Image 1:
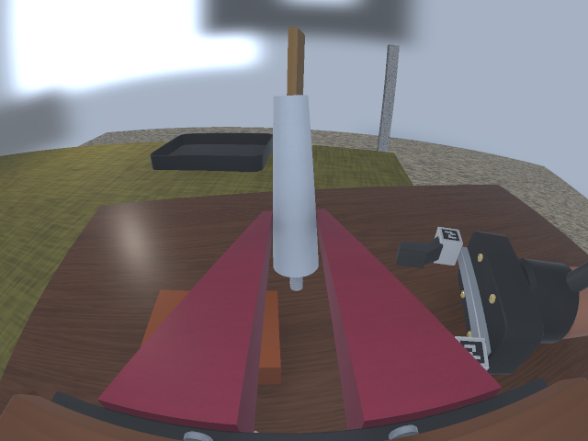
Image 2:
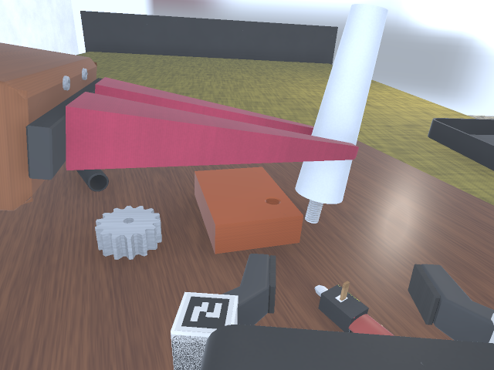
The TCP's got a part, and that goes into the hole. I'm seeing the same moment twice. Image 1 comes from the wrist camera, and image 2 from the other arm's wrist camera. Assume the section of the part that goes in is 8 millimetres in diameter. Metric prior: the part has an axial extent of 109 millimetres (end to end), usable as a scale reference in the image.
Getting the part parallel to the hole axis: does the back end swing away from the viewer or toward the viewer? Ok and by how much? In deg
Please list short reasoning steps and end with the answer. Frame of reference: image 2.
Lower end at [311, 220]
50 mm back along its center line: [334, 134]
If it were straight, that would be at [325, 135]
The difference has a component of 2.8 px away from the viewer
At about 0.56 px/mm, that's 2.8 / 0.56 = 5.0 mm
Its back end leans asin(5.0 / 50) = 6° that way, so its lower end points toward the viewer
=> toward, 6°
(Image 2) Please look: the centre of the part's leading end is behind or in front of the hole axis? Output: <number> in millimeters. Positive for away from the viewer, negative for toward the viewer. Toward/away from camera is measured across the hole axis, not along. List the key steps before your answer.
Image 2: lower end at [311, 220], hole at [272, 200]
Image 1: lower end at [296, 287], hole at [242, 305]
Let g be the gap along the axis, d the offset away from image 2's camera, and s the offset to the right in image 2
s ≈ 24.4 mm
In image 2 it looks -8.8 mm out along the axis: 0.88 g + 0.46 d - 0.03 s = -8.8
In image 1 it looks 34.1 mm across the axis (right is positive): -0.8 d + 0.6 s = 34.1
Solving: g = 3.5 mm, d = -24.3 mm
=> -24.3
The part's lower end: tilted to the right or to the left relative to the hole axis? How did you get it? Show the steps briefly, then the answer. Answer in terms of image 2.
Lower end at [311, 220]
50 mm back along its center line: [334, 134]
If it were straight, that would be at [325, 135]
The difference has a component of 10.4 px to the right
At about 2.01 px/mm, that's 10.4 / 2.01 = 5.2 mm
Its back end leans asin(5.2 / 50) = 6° that way, so its lower end points to the left
=> left
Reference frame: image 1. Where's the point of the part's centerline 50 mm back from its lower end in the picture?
[294, 211]
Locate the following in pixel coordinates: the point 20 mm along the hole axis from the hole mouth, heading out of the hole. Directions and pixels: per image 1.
[238, 281]
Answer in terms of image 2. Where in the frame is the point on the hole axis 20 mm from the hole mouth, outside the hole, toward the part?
[275, 172]
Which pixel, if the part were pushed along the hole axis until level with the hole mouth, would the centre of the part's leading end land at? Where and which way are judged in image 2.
[310, 225]
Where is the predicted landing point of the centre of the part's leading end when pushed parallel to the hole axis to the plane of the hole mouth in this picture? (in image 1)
[296, 291]
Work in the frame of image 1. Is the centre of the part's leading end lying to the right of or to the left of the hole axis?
right
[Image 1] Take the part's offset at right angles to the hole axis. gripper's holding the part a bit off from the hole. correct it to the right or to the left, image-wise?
to the left
